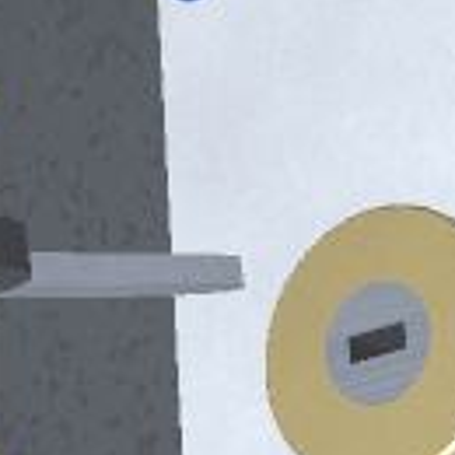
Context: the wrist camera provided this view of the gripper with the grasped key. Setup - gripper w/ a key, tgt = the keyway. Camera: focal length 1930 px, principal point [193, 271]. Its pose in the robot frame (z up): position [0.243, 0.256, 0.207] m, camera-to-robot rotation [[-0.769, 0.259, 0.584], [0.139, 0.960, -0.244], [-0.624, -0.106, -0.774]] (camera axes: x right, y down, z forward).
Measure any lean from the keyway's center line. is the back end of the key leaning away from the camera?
no
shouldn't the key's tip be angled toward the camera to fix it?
yes
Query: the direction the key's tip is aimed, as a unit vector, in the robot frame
[-0.03, -0.10, -0.99]
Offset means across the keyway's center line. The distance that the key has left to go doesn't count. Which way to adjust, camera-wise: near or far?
Near.
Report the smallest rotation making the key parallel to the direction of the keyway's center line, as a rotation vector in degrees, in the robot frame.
[14, -1, 0]
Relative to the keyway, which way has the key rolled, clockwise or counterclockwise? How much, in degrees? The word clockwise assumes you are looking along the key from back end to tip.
clockwise, 4.6°
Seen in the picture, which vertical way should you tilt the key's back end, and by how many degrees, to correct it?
Up, 12.4°
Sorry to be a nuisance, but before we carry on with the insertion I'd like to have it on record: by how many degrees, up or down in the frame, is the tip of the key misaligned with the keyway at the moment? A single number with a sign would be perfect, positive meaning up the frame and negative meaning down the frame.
+12.4°
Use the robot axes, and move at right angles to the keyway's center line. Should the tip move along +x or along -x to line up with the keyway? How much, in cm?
0.0 cm
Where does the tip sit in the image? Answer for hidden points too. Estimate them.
[234, 275]
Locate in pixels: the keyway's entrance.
[377, 342]
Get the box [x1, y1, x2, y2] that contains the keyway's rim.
[348, 321, 407, 364]
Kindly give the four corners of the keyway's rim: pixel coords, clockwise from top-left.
[348, 337], [404, 321], [407, 348], [350, 364]
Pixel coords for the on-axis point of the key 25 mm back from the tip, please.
[41, 276]
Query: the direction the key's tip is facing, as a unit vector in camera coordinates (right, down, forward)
[0.63, 0.00, 0.78]
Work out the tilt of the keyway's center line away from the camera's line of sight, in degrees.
36.9°
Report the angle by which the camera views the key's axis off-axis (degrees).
37.5°
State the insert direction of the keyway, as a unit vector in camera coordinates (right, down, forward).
[0.64, 0.23, 0.73]
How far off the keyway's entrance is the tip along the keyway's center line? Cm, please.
2.2 cm
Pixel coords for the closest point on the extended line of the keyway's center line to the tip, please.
[234, 290]
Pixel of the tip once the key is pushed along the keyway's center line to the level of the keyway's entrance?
[376, 329]
